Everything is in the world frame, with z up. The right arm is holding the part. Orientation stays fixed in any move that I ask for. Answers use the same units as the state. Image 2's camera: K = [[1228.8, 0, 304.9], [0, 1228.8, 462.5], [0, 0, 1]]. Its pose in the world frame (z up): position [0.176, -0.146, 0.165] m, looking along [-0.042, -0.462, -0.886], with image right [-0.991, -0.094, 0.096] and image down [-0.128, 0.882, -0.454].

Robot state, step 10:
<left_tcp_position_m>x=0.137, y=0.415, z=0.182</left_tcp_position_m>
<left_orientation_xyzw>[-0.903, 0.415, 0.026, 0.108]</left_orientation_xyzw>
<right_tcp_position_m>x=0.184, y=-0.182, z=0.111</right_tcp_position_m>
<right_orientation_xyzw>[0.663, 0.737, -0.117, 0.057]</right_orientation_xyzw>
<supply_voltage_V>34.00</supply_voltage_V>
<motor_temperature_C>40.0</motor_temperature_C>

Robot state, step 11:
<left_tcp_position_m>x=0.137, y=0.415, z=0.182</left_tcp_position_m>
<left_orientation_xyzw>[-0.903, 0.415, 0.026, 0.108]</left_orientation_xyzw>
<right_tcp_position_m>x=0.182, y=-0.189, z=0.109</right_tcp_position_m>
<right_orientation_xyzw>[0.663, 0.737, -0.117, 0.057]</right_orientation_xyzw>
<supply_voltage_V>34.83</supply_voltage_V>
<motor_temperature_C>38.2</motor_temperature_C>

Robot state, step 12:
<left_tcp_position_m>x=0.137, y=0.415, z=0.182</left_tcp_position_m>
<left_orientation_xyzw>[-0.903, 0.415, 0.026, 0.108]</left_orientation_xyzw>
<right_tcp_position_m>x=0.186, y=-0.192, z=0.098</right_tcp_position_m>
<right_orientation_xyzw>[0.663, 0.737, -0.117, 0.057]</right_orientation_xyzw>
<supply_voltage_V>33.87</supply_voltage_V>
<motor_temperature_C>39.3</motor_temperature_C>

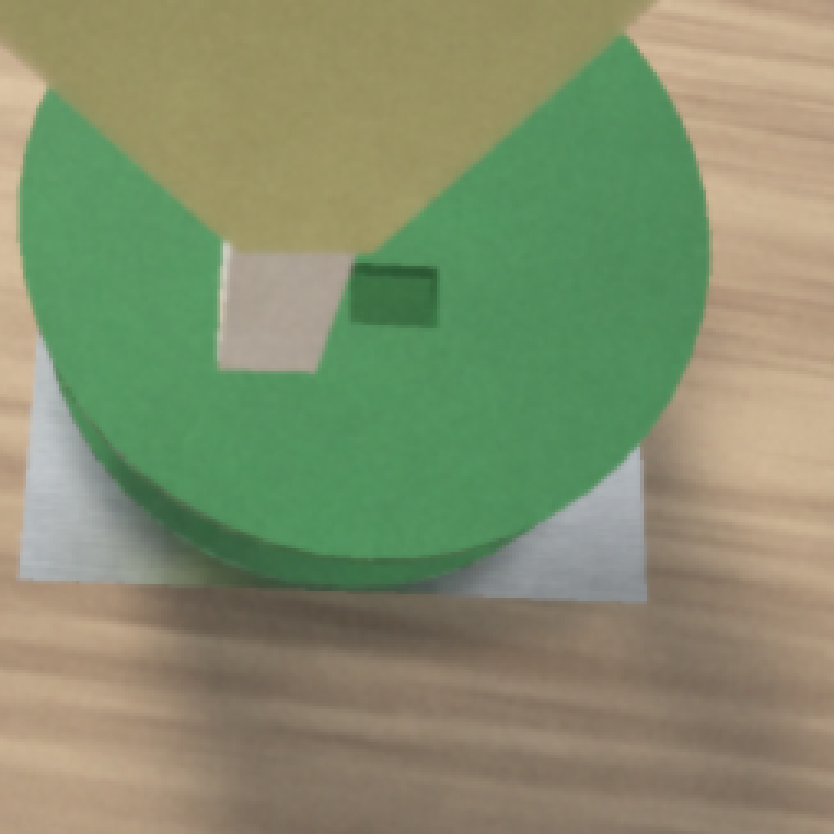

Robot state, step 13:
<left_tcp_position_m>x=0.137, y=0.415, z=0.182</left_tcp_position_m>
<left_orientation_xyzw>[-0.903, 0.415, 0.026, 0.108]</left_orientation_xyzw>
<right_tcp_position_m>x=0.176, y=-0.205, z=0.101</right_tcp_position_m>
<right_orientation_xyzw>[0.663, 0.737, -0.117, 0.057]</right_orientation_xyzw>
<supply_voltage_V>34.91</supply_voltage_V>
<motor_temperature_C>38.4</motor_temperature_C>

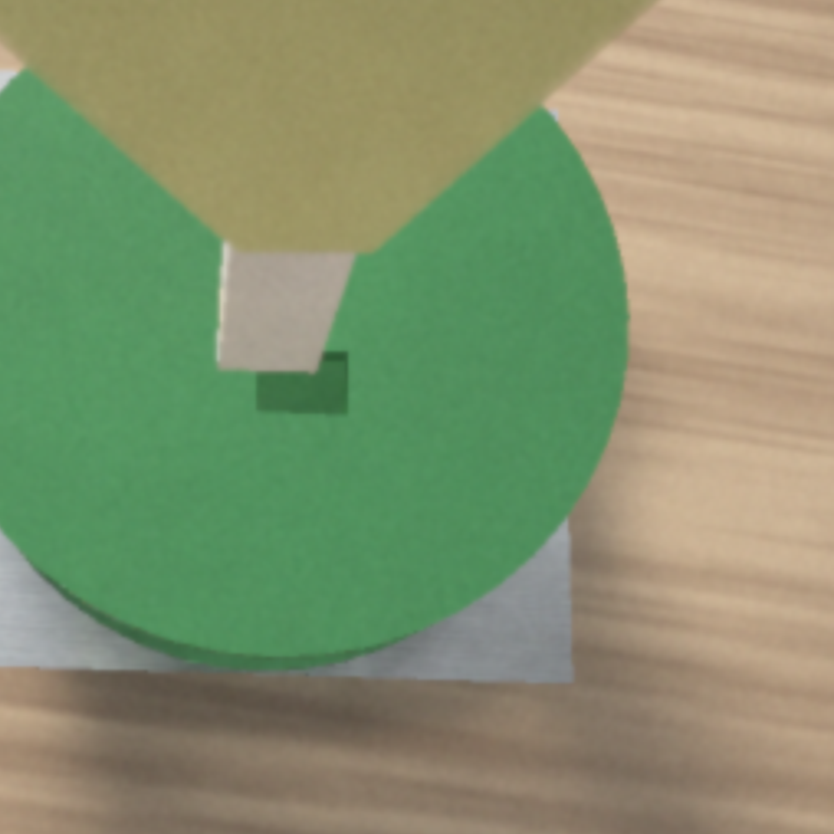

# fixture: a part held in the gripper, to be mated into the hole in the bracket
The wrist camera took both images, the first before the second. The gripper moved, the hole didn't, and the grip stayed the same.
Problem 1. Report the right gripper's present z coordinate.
0.101
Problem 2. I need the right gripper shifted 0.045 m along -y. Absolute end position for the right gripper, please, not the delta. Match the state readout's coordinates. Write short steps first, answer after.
Now at x=0.176, y=-0.205, z=0.101
Move by x=0.000, y=-0.045, z=0.000
x: 0.176 + 0.000 = 0.176
y: -0.205 - 0.045 = -0.250
z: 0.101 + 0.000 = 0.101
=> x=0.176, y=-0.250, z=0.101
